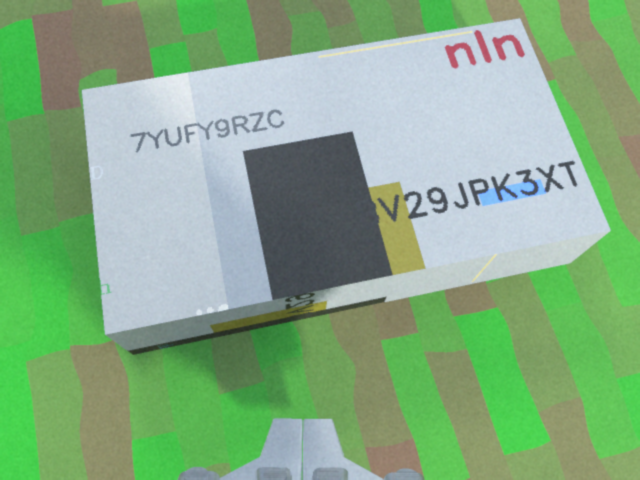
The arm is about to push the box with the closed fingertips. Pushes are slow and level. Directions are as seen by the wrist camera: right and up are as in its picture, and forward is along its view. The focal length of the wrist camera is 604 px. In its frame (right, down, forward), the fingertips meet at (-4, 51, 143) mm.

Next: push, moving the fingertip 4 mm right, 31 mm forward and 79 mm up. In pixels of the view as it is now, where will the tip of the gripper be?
(320, 143)

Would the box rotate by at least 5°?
Yes.
